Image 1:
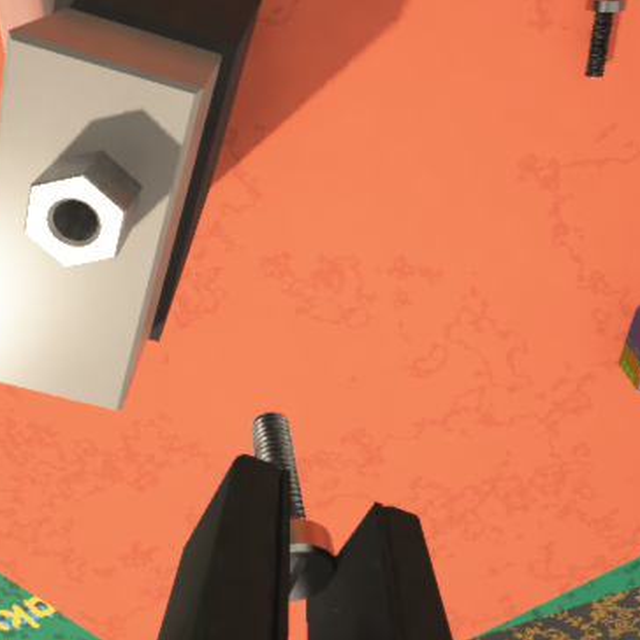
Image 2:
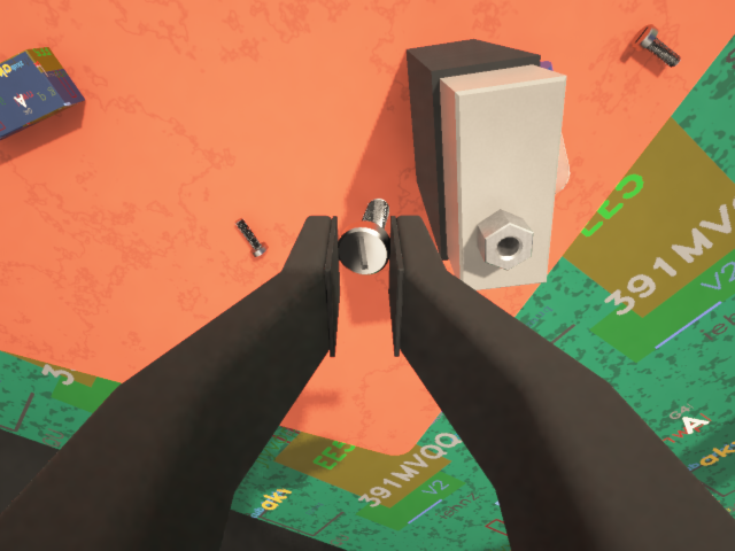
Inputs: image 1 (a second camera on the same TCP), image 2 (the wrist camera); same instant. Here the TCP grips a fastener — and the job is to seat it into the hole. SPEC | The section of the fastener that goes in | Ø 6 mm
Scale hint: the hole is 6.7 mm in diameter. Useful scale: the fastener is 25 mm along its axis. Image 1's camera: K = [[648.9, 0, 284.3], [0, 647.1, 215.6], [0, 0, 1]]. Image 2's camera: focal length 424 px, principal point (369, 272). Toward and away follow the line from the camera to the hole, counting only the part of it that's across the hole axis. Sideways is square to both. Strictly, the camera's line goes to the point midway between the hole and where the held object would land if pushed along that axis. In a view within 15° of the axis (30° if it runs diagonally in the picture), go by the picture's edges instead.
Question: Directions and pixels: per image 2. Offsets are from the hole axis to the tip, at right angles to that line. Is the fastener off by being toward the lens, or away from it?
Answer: Toward the lens, 30.5 mm.
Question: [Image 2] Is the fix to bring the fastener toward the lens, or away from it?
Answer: Away from the lens, 30.5 mm.
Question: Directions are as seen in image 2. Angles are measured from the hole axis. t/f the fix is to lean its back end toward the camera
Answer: false
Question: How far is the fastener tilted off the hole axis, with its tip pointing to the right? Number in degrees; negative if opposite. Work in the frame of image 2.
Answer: 9
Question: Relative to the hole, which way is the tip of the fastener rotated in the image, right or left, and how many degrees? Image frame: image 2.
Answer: Right, 9 degrees
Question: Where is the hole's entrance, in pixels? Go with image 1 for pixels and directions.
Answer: (73, 222)
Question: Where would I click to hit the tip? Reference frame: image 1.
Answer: (270, 424)
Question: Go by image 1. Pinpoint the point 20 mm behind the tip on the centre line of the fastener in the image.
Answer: (287, 543)
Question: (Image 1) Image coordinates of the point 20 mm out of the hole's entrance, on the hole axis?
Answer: (20, 294)
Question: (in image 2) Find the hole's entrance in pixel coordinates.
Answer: (508, 248)
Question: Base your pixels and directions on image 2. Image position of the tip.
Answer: (378, 208)
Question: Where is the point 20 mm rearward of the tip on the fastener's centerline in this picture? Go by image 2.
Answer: (366, 243)
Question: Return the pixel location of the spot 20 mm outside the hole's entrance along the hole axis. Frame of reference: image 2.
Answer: (531, 285)
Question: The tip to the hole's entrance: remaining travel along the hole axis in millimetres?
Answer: 7.6 mm
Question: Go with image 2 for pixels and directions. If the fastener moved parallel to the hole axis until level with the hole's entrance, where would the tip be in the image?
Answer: (377, 197)
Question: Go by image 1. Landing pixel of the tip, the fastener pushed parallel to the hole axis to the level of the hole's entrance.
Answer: (272, 391)
